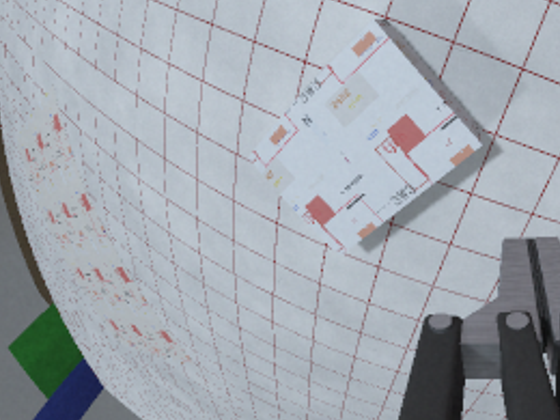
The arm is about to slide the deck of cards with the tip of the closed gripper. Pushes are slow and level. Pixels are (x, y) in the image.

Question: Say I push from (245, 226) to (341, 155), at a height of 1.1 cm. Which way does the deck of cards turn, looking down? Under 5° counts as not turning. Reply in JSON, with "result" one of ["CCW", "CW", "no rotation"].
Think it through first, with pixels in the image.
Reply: In the image, it goes mostly right.
The center of mass is at (357, 145).
The push's line passes through the center of mass.
Pushing right, through the center of mass, slides it with almost no turn.
Answer: {"result": "no rotation"}
